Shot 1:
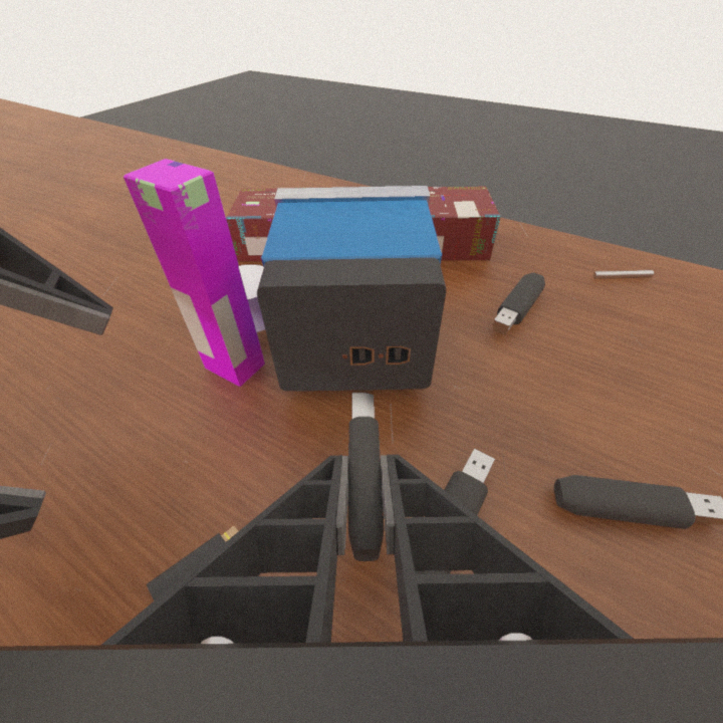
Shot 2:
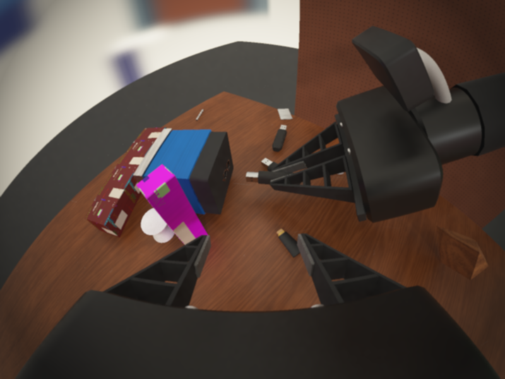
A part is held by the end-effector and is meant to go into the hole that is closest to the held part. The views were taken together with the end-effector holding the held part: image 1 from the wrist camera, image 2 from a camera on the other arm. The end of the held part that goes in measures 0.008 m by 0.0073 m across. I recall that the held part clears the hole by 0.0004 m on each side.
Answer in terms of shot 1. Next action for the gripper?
It's lined up and straight, so push it straight in.
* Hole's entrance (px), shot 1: x=362, y=355
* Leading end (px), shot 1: x=363, y=399
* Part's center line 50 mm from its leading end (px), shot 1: x=366, y=542
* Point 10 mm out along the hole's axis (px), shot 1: x=362, y=374
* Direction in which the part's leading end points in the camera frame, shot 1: [-0.01, -0.72, 0.70]
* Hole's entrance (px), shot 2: x=225, y=174
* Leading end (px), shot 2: x=246, y=176
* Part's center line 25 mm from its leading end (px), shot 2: x=271, y=178
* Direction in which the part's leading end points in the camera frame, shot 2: [-0.99, -0.08, 0.13]
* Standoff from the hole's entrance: 22.2 mm
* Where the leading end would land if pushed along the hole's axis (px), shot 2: x=225, y=174
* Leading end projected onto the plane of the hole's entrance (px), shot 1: x=362, y=355
